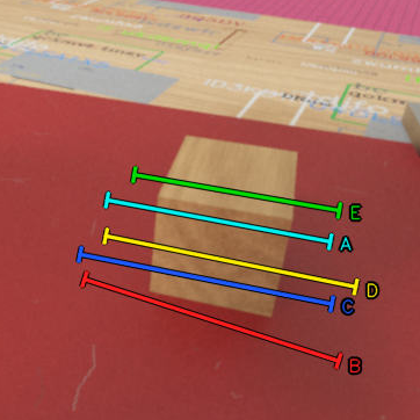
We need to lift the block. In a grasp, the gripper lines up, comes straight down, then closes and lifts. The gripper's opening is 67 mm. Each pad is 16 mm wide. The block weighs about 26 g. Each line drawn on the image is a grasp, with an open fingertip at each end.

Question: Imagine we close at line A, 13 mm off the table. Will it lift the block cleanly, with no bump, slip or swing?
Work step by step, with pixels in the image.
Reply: Open fingertips: [107, 200] and [330, 241]
Way in: clear.
The fingers overlap it by 18 mm from their tips.
Width at the pads: 33 mm
Once gripped, the pads press on it head-on.
Weight: about 26 g
Center of mass: [225, 219], 2 mm horizontally from the middle of where it's gripped
The pads can hold that.
Answer: Yes
